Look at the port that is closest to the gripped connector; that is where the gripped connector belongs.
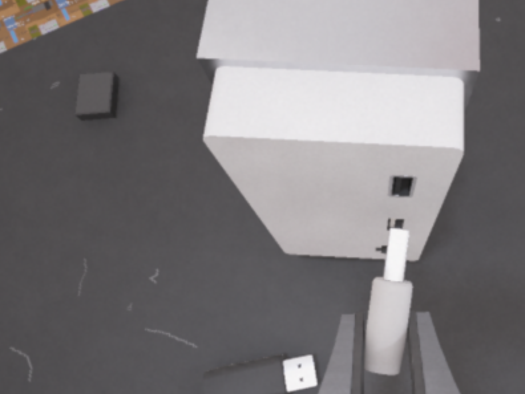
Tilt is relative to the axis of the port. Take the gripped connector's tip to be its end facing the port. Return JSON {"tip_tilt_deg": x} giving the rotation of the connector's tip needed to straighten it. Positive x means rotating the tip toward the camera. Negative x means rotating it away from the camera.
{"tip_tilt_deg": -14}
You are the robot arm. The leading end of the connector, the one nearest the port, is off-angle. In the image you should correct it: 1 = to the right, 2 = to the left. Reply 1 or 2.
2
